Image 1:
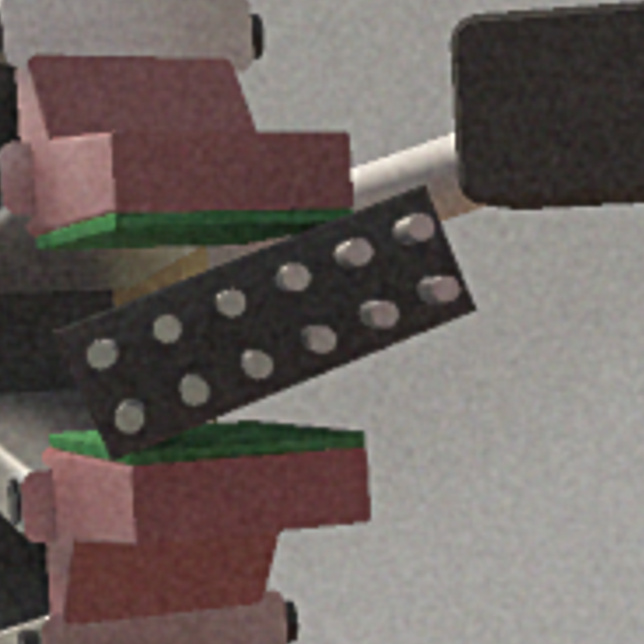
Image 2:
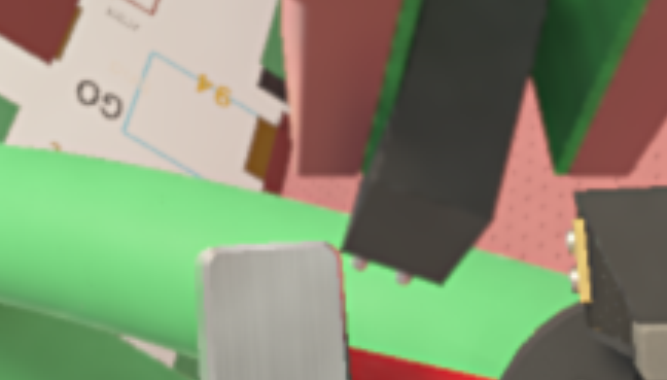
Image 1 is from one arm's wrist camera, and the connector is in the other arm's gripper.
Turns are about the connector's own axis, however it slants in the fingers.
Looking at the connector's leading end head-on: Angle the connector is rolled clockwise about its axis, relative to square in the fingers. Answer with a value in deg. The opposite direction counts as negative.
-20
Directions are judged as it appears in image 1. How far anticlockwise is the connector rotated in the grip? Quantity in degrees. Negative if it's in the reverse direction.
20
